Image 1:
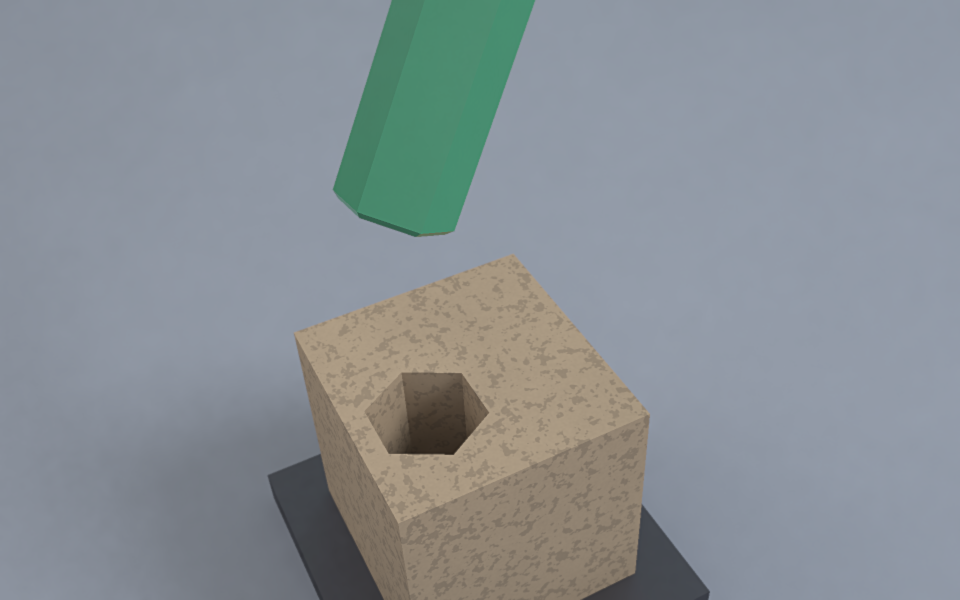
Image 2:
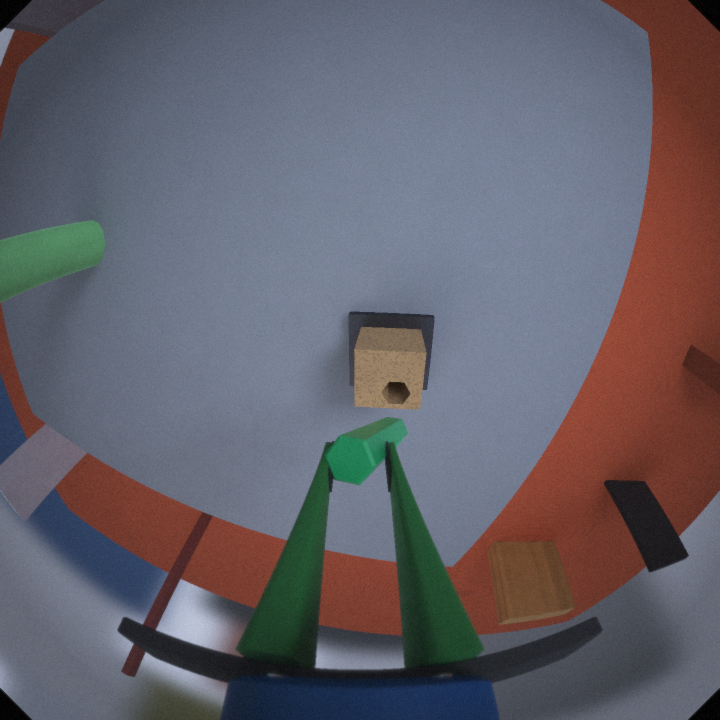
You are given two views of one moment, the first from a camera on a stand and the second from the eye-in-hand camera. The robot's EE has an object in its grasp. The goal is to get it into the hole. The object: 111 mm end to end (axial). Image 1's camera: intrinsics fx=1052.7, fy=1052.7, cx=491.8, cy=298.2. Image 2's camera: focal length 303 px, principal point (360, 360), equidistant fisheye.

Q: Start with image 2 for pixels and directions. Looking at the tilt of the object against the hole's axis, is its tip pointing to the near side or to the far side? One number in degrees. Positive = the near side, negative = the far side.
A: -31.4
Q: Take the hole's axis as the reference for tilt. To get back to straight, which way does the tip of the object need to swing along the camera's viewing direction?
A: Toward the camera
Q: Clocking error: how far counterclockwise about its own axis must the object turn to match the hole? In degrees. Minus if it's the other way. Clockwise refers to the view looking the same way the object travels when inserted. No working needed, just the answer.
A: +0.8
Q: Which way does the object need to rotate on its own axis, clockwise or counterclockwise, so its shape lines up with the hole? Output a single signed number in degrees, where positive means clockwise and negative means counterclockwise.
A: -0.8
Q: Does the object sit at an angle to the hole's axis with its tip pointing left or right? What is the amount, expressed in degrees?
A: Right, 9.4°
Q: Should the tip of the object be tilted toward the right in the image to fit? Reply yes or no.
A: no
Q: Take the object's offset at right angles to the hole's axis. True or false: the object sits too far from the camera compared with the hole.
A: True
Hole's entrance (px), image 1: (426, 412)
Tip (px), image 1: (391, 216)
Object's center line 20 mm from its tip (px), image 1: (426, 113)
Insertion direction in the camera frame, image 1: [0.04, 0.74, 0.67]
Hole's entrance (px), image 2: (395, 393)
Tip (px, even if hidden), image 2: (393, 430)
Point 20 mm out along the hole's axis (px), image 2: (395, 405)
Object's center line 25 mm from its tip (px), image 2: (387, 434)
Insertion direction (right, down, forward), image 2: [0.11, -0.43, 0.90]
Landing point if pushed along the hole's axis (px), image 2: (394, 394)
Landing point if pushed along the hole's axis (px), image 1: (416, 409)
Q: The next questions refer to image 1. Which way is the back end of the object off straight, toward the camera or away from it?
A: Away from the camera, by 22.2°.
